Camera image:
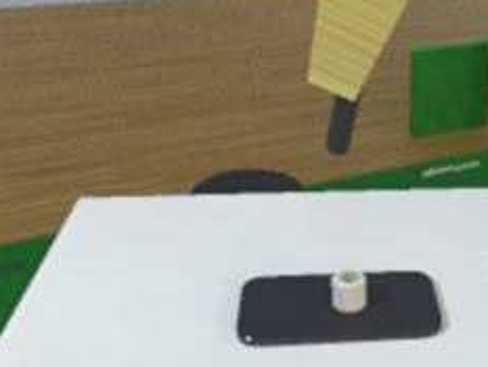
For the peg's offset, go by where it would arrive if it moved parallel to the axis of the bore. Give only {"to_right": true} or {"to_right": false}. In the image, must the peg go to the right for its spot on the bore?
{"to_right": true}
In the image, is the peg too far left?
Yes
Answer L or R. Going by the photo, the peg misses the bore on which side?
L
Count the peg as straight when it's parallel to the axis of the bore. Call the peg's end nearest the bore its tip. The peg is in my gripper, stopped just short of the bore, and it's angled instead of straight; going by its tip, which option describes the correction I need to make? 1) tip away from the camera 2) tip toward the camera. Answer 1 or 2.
2
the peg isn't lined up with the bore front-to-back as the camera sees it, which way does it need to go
back, away from the camera
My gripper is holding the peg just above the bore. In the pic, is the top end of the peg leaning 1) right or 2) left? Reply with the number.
1
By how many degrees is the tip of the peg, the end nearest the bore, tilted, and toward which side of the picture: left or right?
12° to the left
